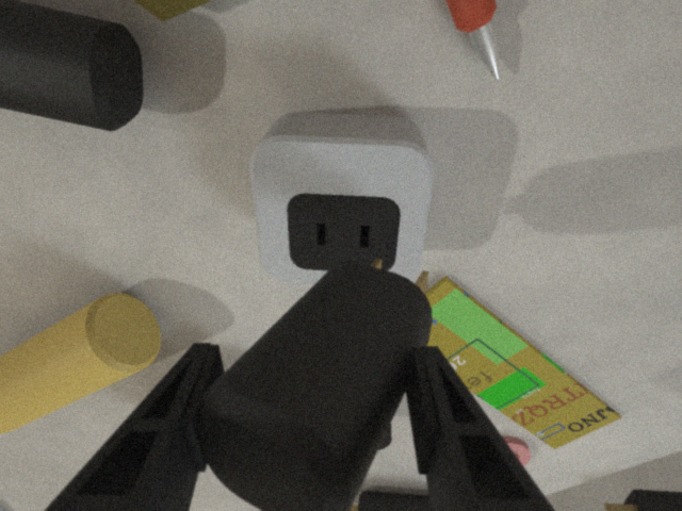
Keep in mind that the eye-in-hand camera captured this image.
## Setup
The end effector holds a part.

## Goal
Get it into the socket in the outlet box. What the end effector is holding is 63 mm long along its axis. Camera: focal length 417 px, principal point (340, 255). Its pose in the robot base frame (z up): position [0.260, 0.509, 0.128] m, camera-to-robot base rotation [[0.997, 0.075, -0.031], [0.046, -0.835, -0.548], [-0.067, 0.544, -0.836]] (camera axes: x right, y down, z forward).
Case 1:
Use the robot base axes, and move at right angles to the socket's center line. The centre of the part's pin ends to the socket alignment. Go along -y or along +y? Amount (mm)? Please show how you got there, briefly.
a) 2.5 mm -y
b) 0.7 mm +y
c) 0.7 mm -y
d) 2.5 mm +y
Move right ≈ -16.3 mm, along [1.00, 0.07, 0.00]
Move farther from the camera ≈ -3.6 mm, along [0.07, -1.00, 0.00]
y: -16.3 × 0.07 + -3.6 × -1.0 = 2.5 mm
Answer: d

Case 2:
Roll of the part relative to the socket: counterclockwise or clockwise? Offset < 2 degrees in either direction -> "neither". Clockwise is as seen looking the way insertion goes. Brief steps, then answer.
Across its leading end, its midline runs from (376, 267) to (427, 281)
Matched to the socket, that would run from (376, 267) to (427, 281)
So it's rolled about 0°
Answer: neither

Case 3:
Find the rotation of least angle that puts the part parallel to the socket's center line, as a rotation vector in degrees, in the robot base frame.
[3, 23, 0]

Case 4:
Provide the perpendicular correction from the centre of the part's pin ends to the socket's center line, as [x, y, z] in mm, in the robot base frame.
[-16.5, 2.4, 0.0]

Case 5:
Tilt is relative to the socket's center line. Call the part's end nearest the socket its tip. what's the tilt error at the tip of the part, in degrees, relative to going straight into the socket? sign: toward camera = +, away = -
-5°

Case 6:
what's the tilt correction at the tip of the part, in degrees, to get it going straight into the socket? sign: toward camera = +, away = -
+5°

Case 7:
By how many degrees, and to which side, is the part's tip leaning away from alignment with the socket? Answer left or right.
22 degrees, right

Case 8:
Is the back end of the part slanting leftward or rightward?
It slants leftward.

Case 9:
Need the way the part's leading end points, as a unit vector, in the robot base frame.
[0.39, -0.05, -0.92]

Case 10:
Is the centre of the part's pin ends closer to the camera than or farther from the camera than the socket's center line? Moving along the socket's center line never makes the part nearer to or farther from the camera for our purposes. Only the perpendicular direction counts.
Farther

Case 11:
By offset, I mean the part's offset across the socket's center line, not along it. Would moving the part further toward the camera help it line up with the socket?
Yes

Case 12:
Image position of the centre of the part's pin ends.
(401, 274)

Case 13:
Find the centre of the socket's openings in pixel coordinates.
(342, 235)

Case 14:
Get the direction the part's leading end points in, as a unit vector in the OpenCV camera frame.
[0.44, -0.43, 0.79]

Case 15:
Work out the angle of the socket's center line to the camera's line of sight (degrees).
31 degrees

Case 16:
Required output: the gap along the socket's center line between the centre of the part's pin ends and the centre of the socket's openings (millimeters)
13.6 mm

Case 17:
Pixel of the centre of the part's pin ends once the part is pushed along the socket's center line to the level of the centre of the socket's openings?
(398, 246)
